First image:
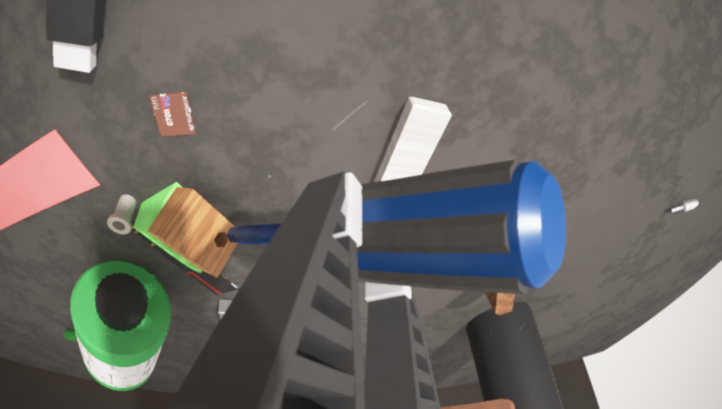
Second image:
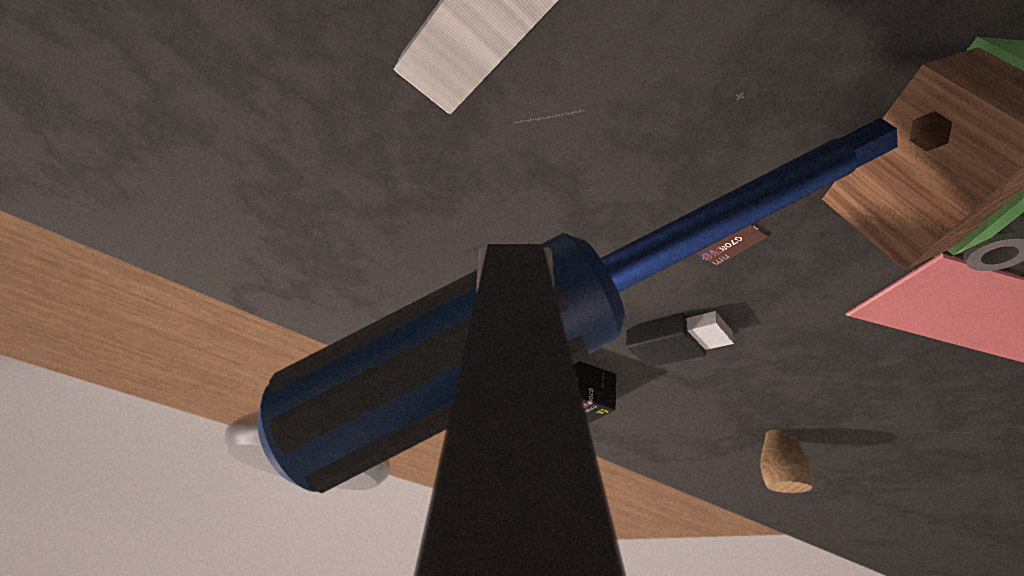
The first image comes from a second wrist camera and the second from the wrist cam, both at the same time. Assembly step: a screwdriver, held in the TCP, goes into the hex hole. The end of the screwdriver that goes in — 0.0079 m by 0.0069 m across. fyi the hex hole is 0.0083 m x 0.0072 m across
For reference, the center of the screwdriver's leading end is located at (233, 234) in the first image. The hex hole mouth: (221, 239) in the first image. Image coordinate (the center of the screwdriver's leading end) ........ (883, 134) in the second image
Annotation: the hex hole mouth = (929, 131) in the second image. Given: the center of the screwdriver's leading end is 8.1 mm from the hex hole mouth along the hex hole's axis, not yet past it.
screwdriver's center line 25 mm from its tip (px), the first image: (258, 234)
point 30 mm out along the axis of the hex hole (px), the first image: (261, 252)
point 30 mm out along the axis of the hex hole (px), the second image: (820, 172)
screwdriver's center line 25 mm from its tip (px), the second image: (775, 190)
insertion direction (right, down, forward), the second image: [0.90, -0.34, 0.26]
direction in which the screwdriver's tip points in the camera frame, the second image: [0.89, -0.46, 0.01]
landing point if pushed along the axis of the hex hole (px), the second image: (911, 124)
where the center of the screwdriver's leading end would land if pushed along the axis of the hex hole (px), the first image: (224, 232)
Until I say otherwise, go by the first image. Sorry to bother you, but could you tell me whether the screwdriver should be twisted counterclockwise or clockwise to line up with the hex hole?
Clockwise
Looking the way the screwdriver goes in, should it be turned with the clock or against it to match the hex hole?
With it
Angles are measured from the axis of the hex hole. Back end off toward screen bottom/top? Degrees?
Toward screen top, 7°
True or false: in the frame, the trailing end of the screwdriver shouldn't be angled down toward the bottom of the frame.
False
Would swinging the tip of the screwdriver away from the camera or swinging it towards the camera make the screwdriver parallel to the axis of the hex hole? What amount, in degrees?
14 deg towards
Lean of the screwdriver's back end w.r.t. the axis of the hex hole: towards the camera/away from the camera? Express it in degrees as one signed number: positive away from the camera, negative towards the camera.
-14
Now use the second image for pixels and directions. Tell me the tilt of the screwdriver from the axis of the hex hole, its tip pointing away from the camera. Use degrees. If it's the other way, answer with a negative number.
-14
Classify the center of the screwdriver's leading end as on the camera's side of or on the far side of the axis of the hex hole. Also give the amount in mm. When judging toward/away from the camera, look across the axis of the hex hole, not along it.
2.8 mm to the far side
